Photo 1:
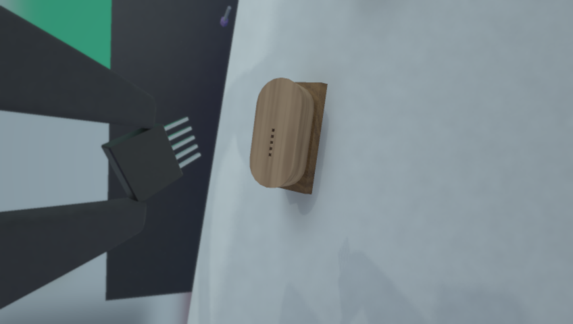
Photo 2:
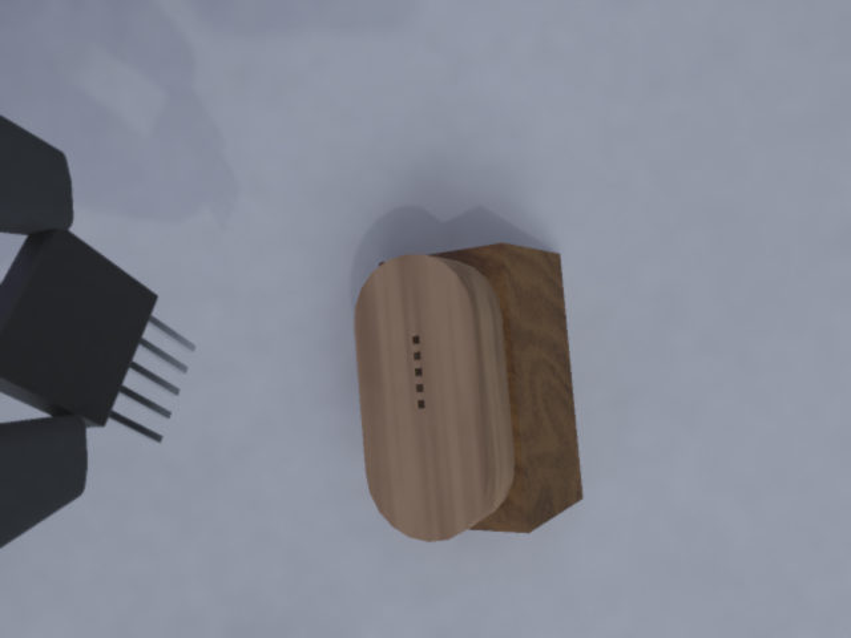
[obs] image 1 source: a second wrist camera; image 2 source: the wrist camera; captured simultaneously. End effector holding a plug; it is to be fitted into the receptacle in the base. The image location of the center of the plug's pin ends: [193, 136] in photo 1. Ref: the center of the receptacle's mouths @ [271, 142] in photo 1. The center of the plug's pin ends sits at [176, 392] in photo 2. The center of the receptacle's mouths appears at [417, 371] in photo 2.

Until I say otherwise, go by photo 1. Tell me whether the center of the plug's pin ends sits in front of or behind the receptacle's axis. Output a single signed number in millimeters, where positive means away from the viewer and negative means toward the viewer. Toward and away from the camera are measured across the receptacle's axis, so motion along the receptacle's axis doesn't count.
-4.3

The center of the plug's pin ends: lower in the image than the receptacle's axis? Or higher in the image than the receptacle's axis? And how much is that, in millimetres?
Lower, 1.1 mm

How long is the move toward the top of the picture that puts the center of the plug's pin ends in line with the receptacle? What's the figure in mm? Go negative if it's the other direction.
1.1

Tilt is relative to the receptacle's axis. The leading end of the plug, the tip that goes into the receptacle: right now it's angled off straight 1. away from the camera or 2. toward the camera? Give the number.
2
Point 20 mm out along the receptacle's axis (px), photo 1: [240, 138]
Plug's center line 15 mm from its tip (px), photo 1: [140, 165]
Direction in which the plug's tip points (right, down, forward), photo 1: [0.53, -0.48, 0.70]
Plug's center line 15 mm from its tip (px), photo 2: [53, 319]
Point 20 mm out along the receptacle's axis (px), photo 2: [344, 382]
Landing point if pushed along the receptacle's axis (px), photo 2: [394, 367]
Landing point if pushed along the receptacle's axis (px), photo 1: [280, 146]
